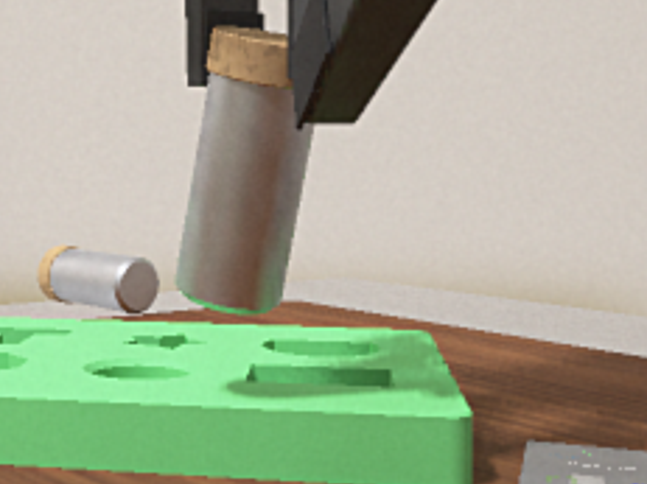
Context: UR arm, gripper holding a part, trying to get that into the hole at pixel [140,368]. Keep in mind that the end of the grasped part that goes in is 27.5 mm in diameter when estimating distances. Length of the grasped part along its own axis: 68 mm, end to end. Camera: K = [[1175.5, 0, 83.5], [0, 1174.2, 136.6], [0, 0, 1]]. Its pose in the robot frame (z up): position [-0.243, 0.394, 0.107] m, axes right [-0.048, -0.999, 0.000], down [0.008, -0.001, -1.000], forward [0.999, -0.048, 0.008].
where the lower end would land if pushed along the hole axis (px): (226, 395)
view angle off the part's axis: 72 deg
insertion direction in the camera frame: [0.00, 1.00, -0.01]

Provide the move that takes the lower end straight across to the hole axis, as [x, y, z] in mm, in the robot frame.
[37.9, 18.4, 0.0]

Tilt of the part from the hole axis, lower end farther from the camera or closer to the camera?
farther

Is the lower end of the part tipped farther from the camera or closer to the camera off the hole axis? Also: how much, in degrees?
11 deg farther
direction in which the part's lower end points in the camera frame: [-0.15, 0.97, 0.19]

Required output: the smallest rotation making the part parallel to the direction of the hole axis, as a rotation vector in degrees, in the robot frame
[-8, 12, 0]
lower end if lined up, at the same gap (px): (140, 281)

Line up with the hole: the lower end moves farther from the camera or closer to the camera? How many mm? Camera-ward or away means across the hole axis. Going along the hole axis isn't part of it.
Hard to tell from this view: probably between 24 mm farther and 42 mm farther. A closer look or another angle would help.
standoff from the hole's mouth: 25 mm
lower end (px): (226, 297)
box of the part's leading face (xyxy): [180, 281, 271, 314]

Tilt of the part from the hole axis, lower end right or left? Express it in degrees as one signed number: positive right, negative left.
-9
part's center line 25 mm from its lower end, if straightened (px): (226, 199)

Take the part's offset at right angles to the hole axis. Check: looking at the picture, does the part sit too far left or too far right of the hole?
Too far right

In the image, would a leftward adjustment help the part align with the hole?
Yes
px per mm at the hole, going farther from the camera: 0.7

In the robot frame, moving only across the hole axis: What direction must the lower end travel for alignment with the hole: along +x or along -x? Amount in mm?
Unclear from this view: somewhere between 32 mm +x and 48 mm +x. A closer look or another angle would help.
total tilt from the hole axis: 14 deg
